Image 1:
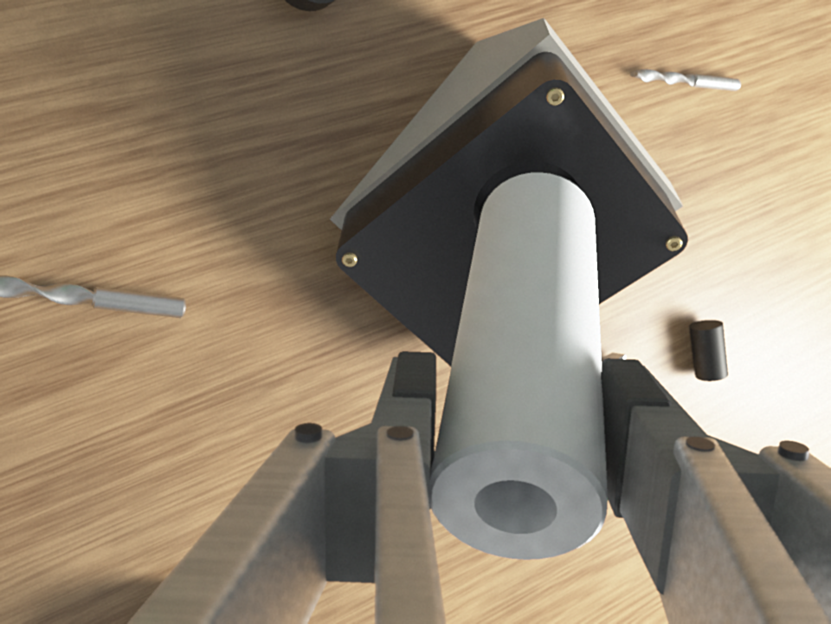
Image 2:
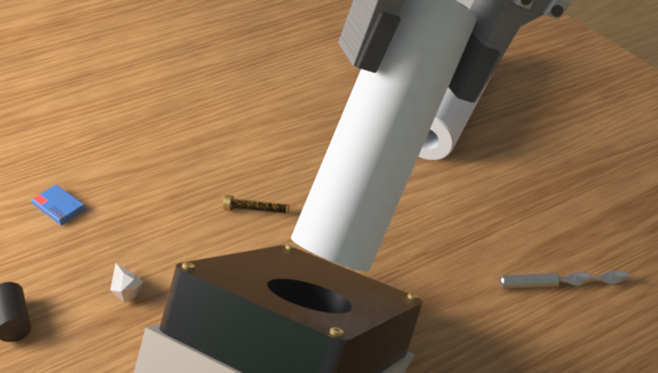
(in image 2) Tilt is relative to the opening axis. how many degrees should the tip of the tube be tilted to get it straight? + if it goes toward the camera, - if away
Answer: -4°
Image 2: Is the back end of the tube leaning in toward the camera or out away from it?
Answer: away
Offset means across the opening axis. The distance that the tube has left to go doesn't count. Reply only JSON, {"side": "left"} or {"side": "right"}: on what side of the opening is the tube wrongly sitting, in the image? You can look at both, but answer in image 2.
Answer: {"side": "right"}
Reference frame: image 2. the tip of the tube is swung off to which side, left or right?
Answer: left
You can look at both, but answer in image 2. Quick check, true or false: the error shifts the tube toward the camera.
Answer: True
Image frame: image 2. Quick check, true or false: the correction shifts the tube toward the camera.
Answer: False
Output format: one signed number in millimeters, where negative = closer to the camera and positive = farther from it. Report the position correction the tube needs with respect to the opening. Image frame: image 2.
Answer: 6.6
